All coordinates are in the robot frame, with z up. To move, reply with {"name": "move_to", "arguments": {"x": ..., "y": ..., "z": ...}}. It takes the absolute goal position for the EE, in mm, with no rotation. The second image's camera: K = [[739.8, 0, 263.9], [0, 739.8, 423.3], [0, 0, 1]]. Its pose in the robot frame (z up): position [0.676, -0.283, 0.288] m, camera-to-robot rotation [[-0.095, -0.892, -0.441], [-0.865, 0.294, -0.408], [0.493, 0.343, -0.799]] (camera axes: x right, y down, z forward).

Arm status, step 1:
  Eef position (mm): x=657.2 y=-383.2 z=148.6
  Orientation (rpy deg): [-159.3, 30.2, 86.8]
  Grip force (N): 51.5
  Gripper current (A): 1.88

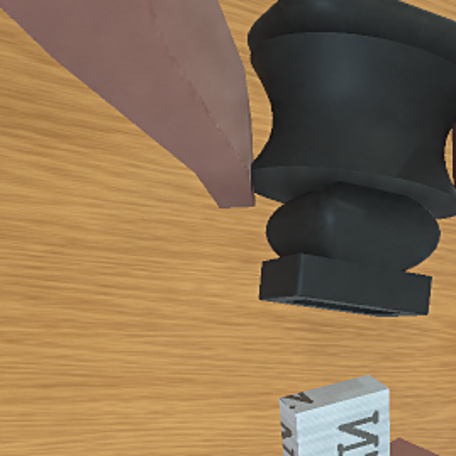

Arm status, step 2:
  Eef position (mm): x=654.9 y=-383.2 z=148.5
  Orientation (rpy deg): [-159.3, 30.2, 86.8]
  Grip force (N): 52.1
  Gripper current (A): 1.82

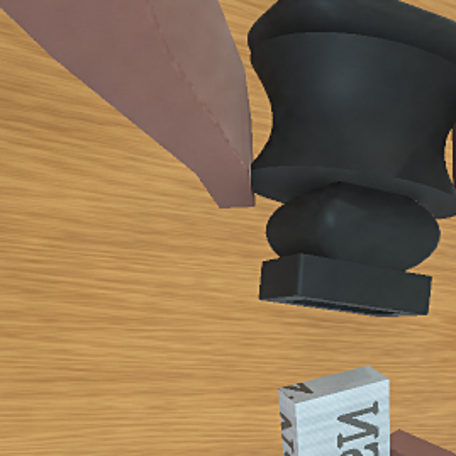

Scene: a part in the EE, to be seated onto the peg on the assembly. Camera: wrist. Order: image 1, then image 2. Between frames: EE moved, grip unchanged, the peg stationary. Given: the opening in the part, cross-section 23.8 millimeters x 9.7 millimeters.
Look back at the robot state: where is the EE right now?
x=654.9 y=-383.2 z=148.5
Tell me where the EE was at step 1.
x=657.2 y=-383.2 z=148.6
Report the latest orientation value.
[-159.3, 30.2, 86.8]
